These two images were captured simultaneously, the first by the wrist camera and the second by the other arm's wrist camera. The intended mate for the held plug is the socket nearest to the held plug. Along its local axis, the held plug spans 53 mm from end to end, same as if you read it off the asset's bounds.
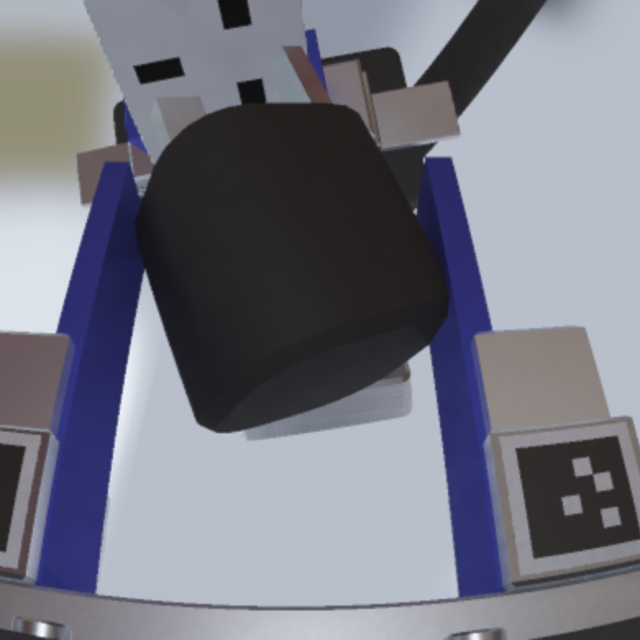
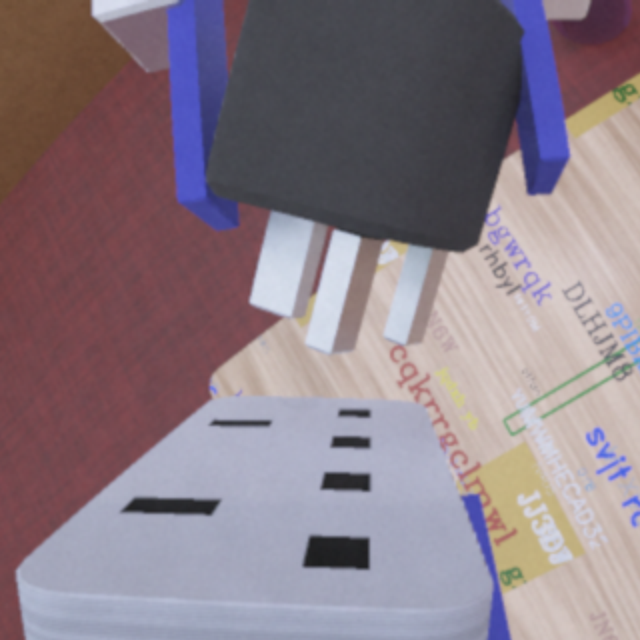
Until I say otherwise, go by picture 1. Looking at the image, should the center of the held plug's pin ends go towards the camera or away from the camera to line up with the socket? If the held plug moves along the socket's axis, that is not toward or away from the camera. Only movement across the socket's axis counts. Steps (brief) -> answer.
Picture 1: tip at (213, 101), socket at (196, 63)
Picture 2: tip at (316, 326), socket at (289, 424)
Let g be the gap along the axis, d the offset away from picture 1's camera, and s the offset to the right in picture 1
s ≈ 2.8 mm
In picture 1 it looks 6.9 mm out along the axis: 0.68 g + 0.73 d - 0.01 s = 6.9
In picture 2 it looks 15.0 mm out along the axis: 0.98 g - 0.19 d - 0.05 s = 15.0
Solving: g = 14.6 mm, d = -4.2 mm
So: Away
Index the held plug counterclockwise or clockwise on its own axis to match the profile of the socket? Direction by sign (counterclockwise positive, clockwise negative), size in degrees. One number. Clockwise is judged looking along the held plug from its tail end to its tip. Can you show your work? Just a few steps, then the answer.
Across its tip, its midline runs from (152, 103) to (270, 100)
Matched to the socket, that would run from (152, 124) to (274, 79)
So it's rolled about 28° clockwise
So: 28
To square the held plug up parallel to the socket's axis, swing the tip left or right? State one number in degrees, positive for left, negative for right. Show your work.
Tip at (213, 101)
50 mm back along its center line: (325, 365)
If it were straight, that would be at (241, 377)
The difference has a component of 87.5 px right
At about 7.28 px/mm, that's 87.5 / 7.28 = 12.0 mm
Its tail end leans asin(12.0 / 50) = 14° that way, so its tip points left
So: -14
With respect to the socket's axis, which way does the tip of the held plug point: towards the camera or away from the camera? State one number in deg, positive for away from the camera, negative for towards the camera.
-4
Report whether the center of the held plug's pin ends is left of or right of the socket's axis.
Right
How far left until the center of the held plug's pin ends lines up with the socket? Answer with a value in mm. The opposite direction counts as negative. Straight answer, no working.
2.8
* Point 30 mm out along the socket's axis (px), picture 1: (203, 187)
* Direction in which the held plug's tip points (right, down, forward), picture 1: [-0.38, -0.81, 0.45]
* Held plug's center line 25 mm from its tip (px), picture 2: (357, 166)
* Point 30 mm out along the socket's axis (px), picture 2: (292, 223)
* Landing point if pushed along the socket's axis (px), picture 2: (314, 420)
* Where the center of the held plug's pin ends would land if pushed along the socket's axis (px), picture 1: (209, 47)
